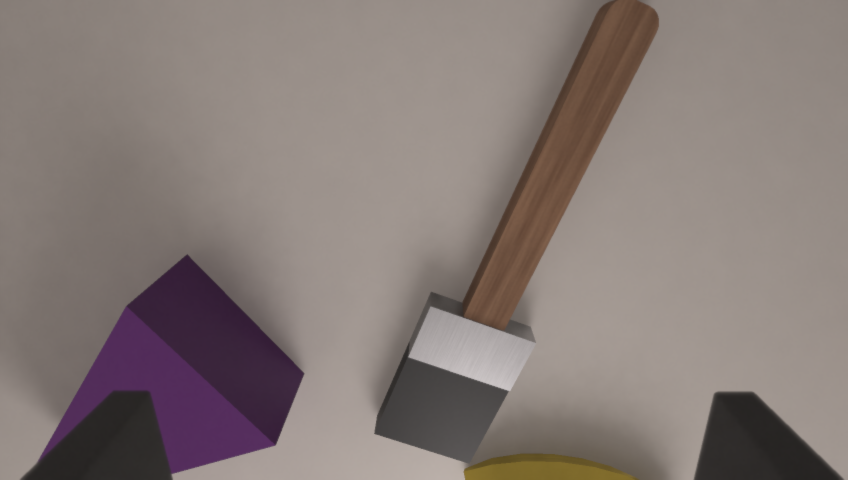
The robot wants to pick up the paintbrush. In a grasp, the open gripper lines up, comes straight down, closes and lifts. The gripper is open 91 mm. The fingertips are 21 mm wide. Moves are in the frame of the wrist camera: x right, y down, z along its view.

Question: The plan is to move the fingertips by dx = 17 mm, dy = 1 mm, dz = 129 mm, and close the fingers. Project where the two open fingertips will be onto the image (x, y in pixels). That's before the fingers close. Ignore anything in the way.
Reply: (358, 323) and (574, 323)

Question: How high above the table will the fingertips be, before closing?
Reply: 6 mm

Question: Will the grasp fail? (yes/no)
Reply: no

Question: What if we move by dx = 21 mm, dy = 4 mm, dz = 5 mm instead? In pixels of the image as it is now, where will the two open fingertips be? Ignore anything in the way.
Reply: (291, 450) and (801, 453)

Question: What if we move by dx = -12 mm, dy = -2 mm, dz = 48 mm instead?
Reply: (210, 361) and (554, 361)
